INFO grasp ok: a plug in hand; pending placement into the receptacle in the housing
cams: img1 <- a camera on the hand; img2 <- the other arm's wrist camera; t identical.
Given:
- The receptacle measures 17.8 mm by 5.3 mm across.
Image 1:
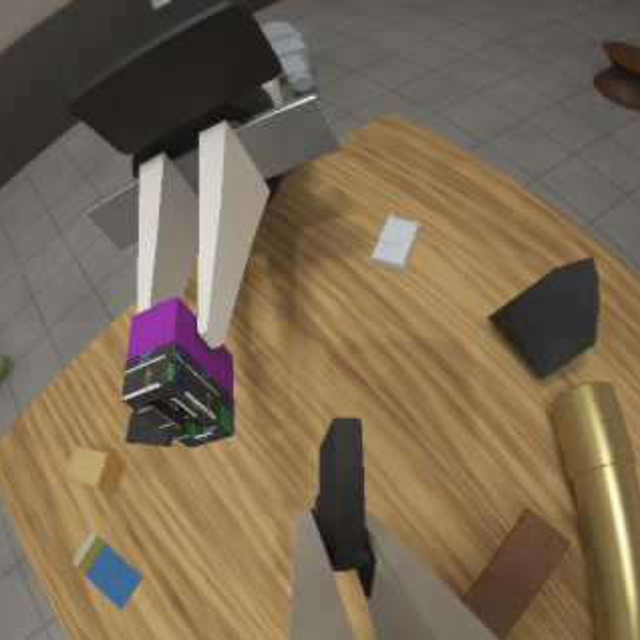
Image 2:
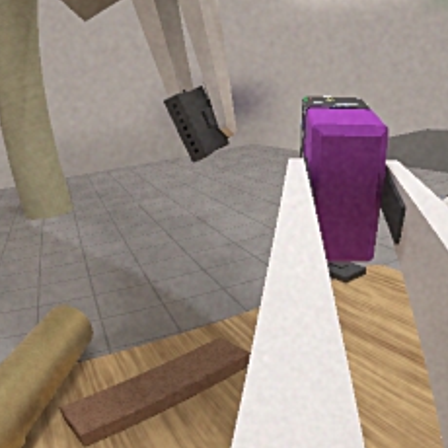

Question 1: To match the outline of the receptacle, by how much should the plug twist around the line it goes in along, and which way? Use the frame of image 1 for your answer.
Anticlockwise, 27°.
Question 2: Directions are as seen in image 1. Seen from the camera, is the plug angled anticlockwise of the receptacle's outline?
No
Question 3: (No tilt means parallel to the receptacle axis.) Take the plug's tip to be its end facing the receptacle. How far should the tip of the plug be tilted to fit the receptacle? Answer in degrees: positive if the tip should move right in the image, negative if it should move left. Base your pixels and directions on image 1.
-3°
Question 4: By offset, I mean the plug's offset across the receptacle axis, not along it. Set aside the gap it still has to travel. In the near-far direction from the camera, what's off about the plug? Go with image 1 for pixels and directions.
It's too near the camera.
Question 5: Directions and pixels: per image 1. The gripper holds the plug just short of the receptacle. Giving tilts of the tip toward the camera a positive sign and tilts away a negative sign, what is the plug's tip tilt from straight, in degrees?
+10°
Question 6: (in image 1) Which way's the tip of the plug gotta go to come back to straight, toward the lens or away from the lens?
Away
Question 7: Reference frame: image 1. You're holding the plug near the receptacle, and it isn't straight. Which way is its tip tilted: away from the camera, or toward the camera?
toward
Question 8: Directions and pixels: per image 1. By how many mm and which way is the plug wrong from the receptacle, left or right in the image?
29 mm right
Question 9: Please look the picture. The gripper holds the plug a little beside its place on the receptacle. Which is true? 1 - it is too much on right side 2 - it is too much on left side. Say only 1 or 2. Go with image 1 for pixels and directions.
1
